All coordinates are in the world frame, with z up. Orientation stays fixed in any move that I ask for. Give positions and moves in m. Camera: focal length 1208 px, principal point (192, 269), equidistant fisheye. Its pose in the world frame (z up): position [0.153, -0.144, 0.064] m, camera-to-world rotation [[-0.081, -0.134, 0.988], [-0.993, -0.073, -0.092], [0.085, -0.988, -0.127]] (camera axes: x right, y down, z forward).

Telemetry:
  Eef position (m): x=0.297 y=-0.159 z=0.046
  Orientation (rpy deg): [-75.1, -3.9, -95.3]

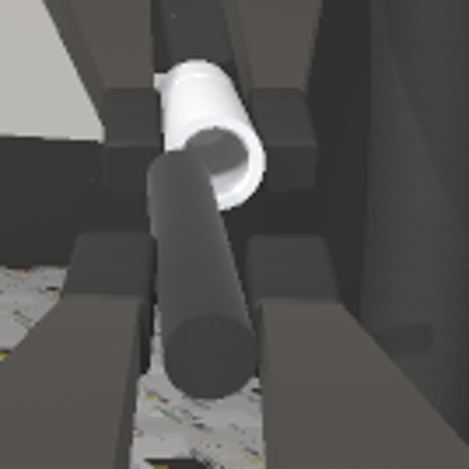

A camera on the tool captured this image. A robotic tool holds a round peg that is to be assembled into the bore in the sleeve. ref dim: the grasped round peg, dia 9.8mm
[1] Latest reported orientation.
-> [-75.1, -3.9, -95.3]
